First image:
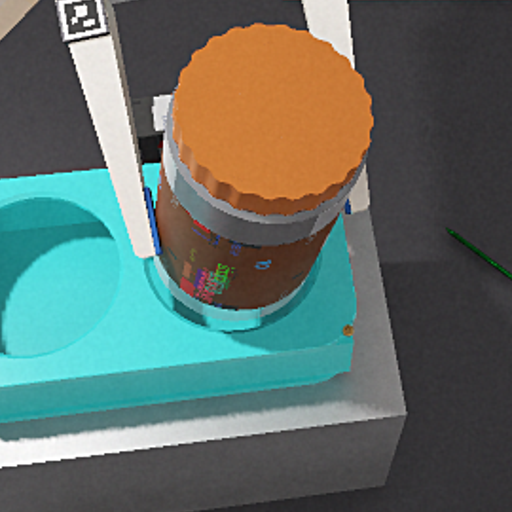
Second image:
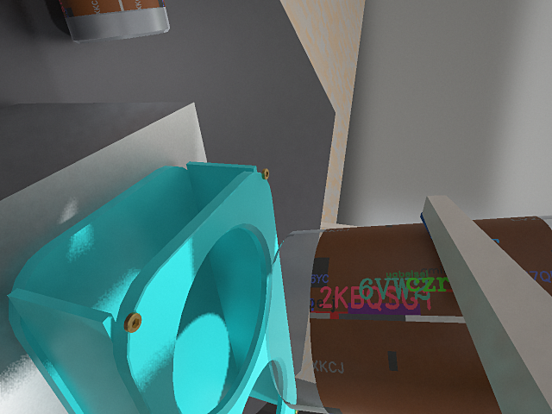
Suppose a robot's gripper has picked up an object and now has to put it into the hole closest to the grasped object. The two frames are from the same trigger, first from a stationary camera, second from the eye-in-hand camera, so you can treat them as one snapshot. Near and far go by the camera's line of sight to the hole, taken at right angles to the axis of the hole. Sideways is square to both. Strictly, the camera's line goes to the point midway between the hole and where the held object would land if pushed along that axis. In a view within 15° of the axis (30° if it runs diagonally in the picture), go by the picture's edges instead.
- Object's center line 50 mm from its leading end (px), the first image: (248, 193)
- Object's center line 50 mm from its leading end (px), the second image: (435, 317)
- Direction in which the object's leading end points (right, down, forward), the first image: [-0.19, 0.45, 0.87]
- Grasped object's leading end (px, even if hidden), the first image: (232, 244)
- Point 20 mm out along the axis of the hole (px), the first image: (230, 226)
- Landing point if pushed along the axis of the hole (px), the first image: (235, 268)
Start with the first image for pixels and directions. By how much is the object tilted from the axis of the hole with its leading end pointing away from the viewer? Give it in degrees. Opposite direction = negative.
5
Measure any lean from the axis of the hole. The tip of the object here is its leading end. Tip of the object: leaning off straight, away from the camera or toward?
Away
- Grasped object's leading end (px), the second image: (296, 314)
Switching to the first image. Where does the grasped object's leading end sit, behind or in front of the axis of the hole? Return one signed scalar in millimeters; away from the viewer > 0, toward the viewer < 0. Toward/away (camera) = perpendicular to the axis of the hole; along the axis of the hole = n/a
-9
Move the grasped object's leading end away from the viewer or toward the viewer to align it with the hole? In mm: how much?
Away, 9 mm
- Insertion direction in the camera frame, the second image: [-0.93, -0.10, 0.36]
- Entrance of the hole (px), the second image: (234, 320)
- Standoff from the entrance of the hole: 22 mm
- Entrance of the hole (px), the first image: (233, 248)
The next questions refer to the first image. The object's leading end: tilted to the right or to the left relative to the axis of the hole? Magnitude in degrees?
Left, 9 degrees
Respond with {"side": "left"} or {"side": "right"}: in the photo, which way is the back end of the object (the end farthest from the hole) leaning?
{"side": "right"}
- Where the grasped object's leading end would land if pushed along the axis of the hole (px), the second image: (244, 303)
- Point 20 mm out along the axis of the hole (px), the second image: (282, 331)
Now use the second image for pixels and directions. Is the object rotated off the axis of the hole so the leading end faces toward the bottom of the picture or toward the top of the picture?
Down
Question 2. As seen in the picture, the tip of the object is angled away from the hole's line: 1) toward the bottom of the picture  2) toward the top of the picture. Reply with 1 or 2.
1
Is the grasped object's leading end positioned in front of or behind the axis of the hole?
Behind
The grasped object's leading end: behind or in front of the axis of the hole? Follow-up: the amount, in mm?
Behind, 6 mm
